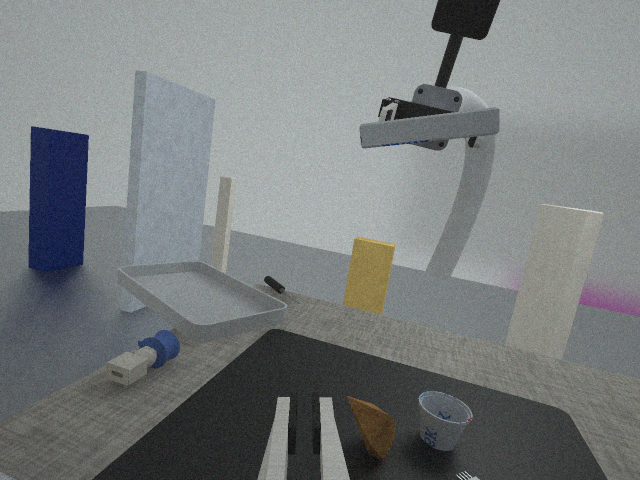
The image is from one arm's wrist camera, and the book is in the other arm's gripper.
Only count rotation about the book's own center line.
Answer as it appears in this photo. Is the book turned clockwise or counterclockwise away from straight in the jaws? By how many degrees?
Counterclockwise, 20°
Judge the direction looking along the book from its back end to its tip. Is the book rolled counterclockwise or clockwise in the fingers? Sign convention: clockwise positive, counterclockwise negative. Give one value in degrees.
20
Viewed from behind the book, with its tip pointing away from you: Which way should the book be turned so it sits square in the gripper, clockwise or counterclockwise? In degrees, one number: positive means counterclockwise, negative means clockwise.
20
